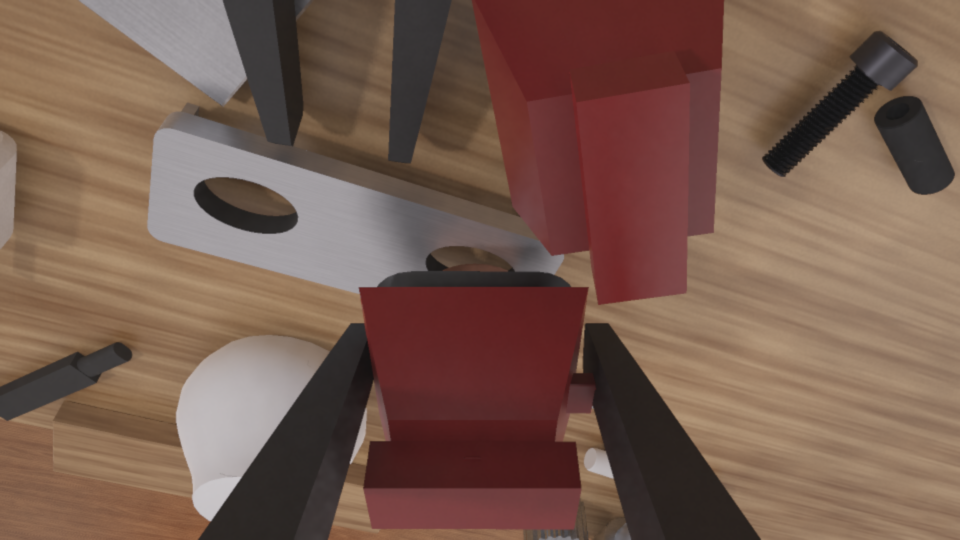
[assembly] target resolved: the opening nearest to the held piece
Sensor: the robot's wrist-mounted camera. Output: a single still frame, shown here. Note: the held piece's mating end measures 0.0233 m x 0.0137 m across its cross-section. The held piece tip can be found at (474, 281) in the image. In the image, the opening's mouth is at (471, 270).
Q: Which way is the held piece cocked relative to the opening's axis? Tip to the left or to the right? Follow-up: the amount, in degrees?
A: 0.0°

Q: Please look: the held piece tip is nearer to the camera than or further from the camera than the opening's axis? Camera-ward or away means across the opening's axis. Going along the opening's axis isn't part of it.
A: Further

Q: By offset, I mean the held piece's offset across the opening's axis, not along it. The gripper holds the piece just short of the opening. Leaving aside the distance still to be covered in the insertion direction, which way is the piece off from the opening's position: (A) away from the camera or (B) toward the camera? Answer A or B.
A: A

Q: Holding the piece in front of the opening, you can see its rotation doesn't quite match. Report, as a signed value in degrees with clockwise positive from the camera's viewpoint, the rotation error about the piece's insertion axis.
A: -21.1 degrees
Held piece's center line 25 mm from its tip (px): (474, 351)
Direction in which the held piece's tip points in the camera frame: [0.00, -0.67, 0.74]

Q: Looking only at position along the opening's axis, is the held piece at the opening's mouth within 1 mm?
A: No
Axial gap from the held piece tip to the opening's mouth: 2.5 mm
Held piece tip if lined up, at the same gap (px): (471, 277)
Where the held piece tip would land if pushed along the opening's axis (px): (475, 275)
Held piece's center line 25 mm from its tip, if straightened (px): (474, 351)
